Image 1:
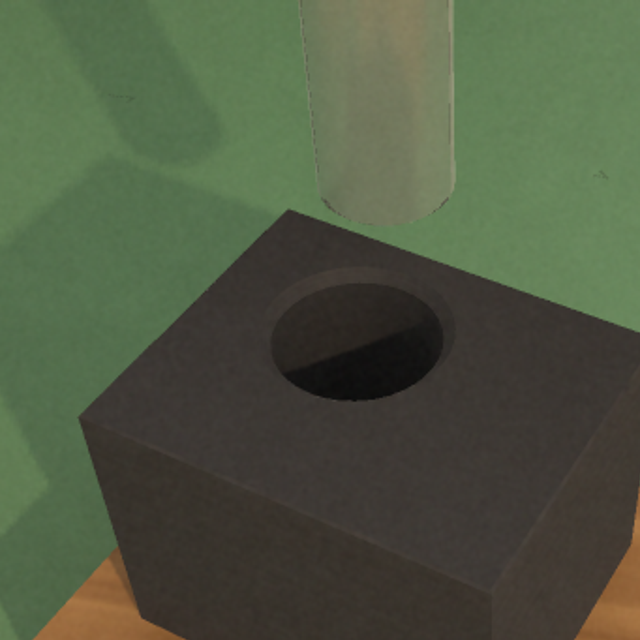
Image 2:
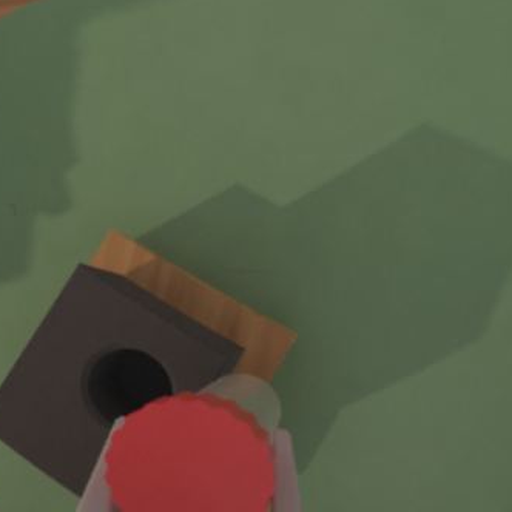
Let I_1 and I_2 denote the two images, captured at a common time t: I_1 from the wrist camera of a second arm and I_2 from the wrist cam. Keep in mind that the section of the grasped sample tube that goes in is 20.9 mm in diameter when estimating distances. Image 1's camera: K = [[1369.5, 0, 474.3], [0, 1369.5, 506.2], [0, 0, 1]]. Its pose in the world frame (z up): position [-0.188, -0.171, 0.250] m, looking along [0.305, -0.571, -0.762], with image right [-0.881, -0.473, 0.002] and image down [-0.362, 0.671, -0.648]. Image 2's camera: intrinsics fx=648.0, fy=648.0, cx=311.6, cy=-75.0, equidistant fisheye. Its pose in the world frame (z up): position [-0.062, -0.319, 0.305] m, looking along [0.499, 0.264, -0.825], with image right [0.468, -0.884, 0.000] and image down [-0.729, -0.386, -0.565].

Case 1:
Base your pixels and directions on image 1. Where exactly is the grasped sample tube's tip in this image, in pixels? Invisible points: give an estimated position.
(386, 187)
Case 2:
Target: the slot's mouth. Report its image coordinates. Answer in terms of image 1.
(356, 330)
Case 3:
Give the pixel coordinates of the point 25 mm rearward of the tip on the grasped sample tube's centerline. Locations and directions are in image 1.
(377, 38)
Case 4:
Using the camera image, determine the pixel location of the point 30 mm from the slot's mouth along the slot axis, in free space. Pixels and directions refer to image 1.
(340, 146)
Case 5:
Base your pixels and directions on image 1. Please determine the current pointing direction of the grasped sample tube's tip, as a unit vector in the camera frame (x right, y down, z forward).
[0.00, 0.65, 0.76]
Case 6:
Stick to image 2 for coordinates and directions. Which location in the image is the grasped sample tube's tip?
(241, 409)
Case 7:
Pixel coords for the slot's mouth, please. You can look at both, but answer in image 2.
(127, 389)
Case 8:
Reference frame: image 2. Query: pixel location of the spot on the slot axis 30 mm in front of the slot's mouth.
(93, 401)
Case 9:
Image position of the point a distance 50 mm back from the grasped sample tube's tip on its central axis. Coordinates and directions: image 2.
(214, 443)
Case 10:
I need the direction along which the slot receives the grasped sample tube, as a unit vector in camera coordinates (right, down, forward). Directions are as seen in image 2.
[0.00, 0.56, 0.83]
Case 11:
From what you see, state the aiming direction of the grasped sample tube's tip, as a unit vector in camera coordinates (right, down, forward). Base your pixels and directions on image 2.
[0.00, 0.56, 0.83]
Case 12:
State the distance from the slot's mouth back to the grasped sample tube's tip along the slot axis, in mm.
1.1 mm
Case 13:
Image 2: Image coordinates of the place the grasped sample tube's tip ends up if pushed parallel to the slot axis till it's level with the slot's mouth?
(241, 408)
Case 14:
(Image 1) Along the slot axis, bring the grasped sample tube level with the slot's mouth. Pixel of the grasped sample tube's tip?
(386, 193)
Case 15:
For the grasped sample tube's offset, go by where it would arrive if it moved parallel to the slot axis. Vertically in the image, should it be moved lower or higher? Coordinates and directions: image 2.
Higher
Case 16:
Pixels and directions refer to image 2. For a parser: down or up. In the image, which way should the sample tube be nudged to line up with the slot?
up
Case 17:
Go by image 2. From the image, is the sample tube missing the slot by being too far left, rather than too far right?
No
